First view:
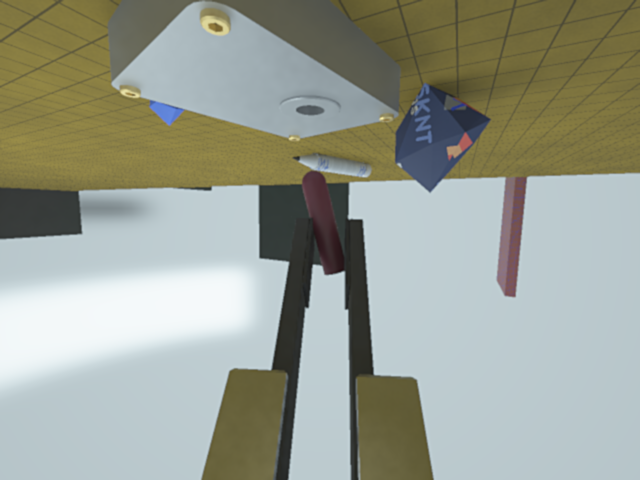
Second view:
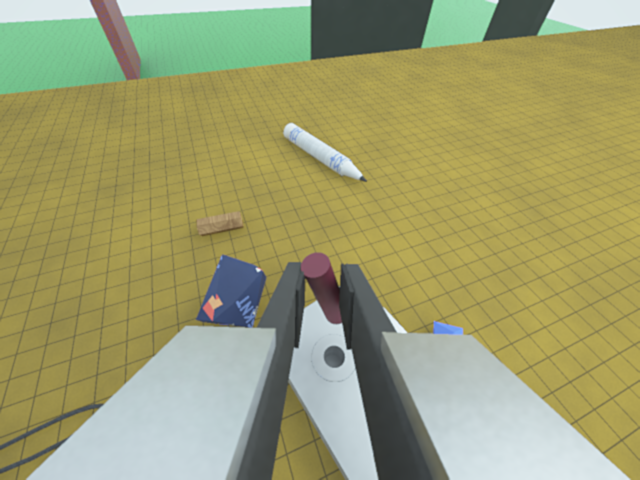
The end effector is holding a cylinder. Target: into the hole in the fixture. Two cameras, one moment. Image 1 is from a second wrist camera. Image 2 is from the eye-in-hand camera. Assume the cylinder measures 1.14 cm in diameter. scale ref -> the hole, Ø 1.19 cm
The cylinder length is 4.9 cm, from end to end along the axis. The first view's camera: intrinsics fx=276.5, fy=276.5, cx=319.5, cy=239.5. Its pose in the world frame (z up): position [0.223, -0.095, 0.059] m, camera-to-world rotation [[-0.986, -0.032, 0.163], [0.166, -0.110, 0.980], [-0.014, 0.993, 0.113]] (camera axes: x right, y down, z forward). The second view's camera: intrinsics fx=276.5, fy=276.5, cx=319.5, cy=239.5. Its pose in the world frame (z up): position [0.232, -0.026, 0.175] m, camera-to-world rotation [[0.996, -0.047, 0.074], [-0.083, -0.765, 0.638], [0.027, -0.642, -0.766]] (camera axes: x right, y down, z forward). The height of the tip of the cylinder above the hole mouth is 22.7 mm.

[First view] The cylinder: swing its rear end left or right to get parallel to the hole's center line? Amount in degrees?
14° left
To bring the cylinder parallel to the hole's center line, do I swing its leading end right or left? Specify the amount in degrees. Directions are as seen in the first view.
14° right
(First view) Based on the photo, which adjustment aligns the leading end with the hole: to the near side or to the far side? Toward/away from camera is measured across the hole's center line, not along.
near side
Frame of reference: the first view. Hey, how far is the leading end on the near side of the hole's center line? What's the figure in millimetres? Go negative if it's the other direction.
-12.2
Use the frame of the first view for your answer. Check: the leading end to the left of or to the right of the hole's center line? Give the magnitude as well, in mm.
0.6 mm right
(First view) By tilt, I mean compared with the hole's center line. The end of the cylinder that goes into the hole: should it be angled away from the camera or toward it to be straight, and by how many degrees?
Toward the camera, 2°
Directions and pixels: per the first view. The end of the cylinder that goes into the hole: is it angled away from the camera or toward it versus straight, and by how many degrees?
Away from the camera, 2°
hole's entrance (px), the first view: (310, 110)
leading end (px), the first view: (311, 171)
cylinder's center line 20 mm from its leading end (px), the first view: (321, 213)
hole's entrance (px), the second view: (334, 356)
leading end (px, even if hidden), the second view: (338, 317)
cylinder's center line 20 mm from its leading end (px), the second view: (330, 299)
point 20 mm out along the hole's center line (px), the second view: (337, 343)
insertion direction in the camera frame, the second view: [-0.03, 0.64, 0.77]
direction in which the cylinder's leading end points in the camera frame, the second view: [0.23, 0.62, 0.75]
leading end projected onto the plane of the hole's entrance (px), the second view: (335, 334)
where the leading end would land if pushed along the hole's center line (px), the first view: (311, 120)
